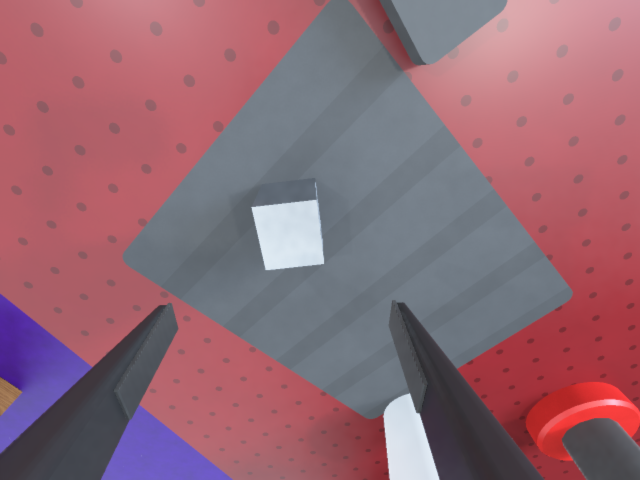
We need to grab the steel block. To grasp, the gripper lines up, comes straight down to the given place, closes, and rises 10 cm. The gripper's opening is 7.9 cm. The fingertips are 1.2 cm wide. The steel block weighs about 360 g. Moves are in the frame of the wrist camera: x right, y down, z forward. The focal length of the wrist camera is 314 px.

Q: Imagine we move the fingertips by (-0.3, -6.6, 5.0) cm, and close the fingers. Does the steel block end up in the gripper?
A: No.

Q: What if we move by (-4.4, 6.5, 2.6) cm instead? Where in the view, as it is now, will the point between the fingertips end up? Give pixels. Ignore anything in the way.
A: (194, 443)

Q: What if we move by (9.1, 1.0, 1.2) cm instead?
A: (511, 332)

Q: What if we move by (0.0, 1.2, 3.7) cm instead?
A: (292, 320)

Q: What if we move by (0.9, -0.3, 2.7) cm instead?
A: (310, 294)
